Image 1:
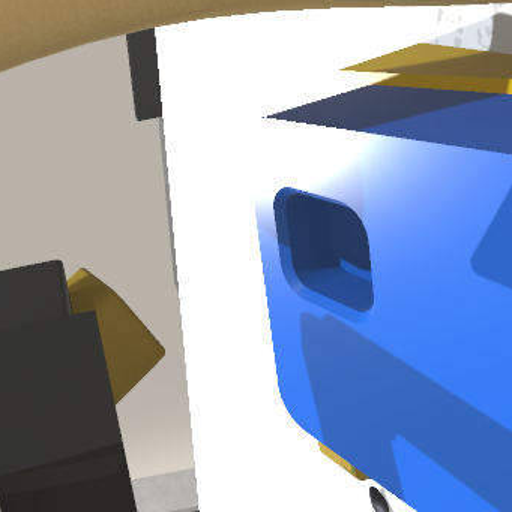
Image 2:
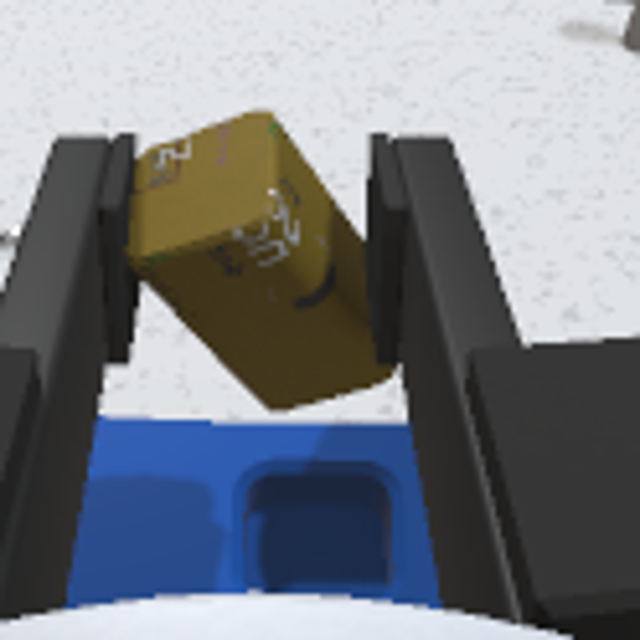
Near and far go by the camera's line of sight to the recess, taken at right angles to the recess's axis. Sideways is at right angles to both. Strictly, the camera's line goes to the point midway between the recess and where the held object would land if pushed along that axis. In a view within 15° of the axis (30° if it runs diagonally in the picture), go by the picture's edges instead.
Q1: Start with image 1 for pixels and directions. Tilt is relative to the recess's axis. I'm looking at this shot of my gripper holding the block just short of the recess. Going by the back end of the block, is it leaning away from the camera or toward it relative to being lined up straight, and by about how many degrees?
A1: Away from the camera, 16°
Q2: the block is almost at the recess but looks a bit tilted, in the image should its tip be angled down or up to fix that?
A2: its tip should be angled down.
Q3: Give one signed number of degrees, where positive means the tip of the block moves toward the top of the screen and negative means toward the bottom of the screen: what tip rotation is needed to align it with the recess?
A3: -23
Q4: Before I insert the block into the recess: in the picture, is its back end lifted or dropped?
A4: Dropped
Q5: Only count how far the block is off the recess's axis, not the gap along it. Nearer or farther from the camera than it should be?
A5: farther
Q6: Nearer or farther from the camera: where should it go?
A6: nearer
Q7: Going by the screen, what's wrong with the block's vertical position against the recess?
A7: It's high
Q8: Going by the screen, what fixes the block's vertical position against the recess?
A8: Bring it lower
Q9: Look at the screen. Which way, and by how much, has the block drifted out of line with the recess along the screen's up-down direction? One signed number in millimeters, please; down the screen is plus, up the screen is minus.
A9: -4.0 mm
